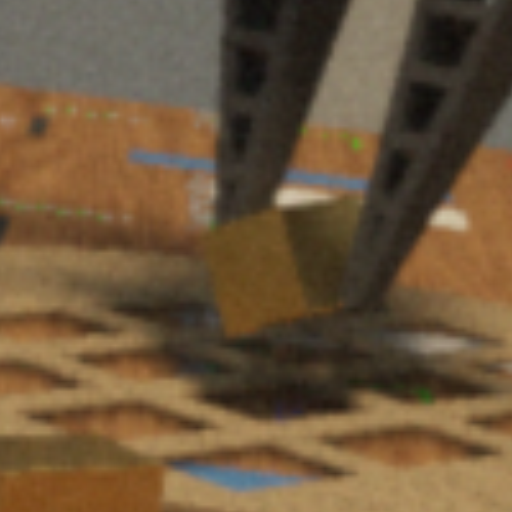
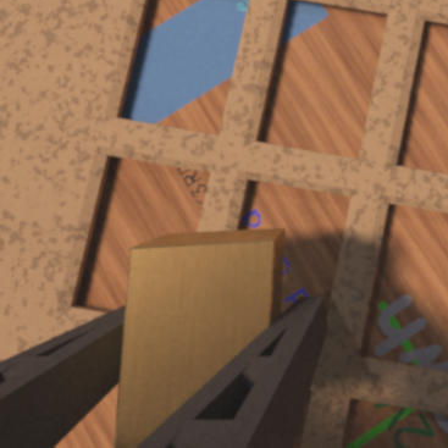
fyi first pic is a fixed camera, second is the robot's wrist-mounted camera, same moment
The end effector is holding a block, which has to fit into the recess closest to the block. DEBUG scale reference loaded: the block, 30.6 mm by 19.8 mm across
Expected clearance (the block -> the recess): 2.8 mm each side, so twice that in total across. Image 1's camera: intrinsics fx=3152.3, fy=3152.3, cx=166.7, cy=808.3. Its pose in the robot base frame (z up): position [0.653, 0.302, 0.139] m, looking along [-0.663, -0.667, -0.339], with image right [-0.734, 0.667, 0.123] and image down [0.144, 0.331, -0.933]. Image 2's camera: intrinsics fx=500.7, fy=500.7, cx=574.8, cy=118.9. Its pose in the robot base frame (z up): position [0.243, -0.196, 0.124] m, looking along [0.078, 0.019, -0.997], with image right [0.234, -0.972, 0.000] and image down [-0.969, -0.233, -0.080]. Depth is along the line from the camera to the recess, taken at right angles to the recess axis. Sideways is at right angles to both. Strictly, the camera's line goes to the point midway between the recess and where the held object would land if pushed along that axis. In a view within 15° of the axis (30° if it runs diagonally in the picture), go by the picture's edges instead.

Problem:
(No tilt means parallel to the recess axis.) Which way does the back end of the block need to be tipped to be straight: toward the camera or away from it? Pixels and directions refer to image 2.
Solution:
The back end needs to be tipped away from the camera.

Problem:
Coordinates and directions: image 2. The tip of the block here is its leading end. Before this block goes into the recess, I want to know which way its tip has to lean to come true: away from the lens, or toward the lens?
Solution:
Toward the lens

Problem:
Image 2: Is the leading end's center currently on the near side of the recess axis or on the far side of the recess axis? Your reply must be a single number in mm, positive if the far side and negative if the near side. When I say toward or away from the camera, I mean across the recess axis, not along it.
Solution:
3.1

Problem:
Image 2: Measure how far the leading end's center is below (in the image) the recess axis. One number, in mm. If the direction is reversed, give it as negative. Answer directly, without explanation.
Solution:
4.3

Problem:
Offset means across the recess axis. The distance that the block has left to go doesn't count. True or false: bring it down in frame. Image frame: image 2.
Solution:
False

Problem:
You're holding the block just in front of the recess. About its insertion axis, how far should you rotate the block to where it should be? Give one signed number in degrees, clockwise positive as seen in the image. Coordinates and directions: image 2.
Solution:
+9.6°

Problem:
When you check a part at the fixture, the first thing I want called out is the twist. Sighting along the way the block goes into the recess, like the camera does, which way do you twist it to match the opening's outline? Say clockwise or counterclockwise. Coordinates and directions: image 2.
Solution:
clockwise
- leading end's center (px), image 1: (307, 316)
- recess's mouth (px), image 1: (276, 397)
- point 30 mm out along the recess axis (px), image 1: (297, 250)
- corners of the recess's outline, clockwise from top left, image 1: (169, 389), (289, 376), (382, 406), (263, 420)
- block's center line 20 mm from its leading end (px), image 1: (281, 219)
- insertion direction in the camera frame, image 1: [-0.12, 0.93, 0.34]
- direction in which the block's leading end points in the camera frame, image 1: [0.26, 0.96, 0.11]
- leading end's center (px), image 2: (224, 307)
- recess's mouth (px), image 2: (280, 264)
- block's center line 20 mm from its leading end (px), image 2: (201, 336)
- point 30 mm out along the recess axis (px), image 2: (180, 300)
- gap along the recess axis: 16.4 mm
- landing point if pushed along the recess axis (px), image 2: (273, 286)
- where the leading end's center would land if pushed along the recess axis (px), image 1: (295, 396)
